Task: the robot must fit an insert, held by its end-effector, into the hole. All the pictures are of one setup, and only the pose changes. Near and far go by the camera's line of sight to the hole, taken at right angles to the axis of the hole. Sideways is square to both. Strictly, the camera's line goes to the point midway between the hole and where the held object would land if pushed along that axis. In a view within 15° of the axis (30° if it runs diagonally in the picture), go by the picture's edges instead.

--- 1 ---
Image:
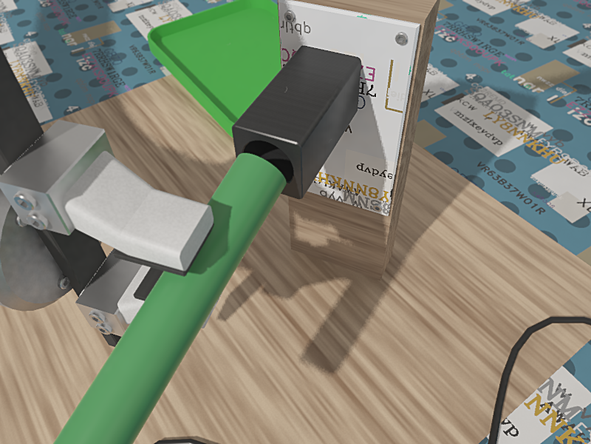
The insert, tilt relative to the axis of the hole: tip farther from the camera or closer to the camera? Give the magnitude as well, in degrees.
16 degrees closer
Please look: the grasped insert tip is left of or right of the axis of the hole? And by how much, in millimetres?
0 mm
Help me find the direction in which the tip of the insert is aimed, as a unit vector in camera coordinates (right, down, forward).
[0.47, -0.82, 0.33]

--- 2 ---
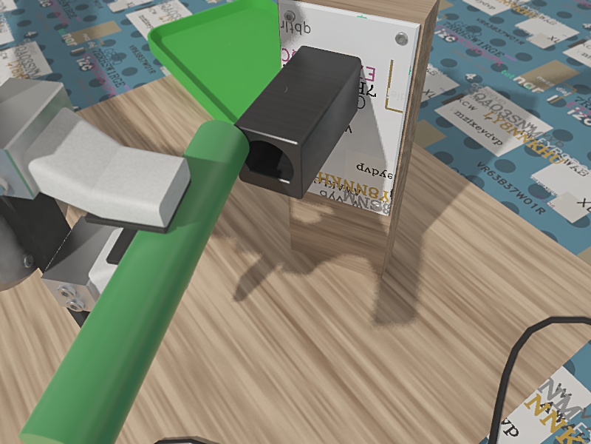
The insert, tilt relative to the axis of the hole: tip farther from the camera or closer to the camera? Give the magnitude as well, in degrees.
7 degrees farther
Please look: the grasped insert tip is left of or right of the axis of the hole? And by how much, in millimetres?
17 mm left
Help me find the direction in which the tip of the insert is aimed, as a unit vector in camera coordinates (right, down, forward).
[0.24, -0.73, 0.64]

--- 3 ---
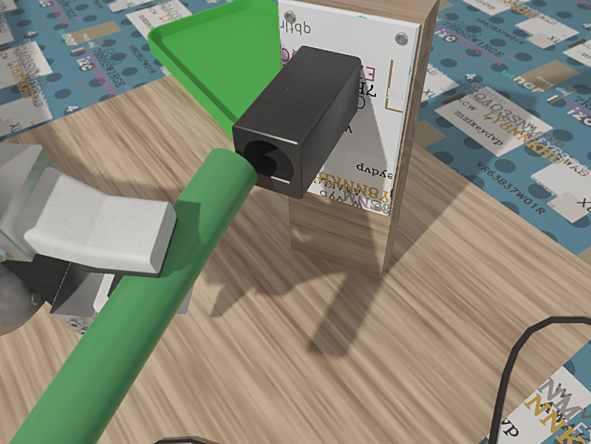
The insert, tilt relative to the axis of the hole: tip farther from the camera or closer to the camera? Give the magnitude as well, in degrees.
7 degrees closer
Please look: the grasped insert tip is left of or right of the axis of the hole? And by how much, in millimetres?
9 mm left
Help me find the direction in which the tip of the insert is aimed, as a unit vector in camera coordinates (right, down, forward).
[0.42, -0.78, 0.47]

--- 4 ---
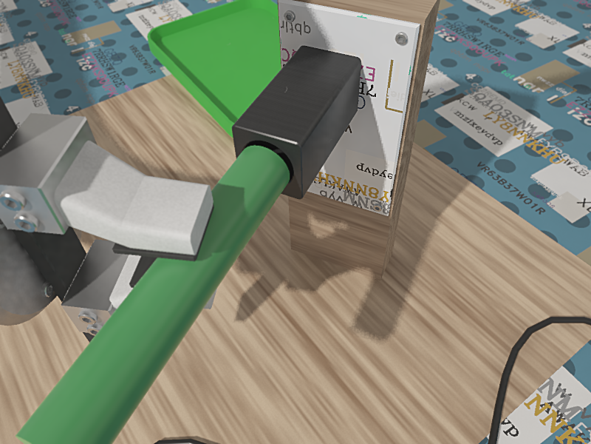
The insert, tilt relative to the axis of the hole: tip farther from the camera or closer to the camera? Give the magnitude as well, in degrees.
0 degrees
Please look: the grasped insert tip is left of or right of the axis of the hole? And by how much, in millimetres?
0 mm
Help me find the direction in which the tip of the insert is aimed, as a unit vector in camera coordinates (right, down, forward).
[0.43, -0.69, 0.58]

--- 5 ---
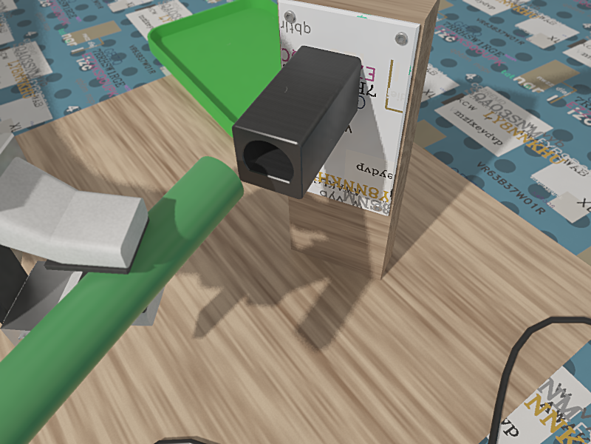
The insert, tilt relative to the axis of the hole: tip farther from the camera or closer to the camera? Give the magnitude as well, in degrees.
6 degrees closer
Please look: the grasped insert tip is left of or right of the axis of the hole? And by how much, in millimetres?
10 mm left
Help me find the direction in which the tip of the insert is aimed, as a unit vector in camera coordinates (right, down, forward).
[0.53, -0.69, 0.50]
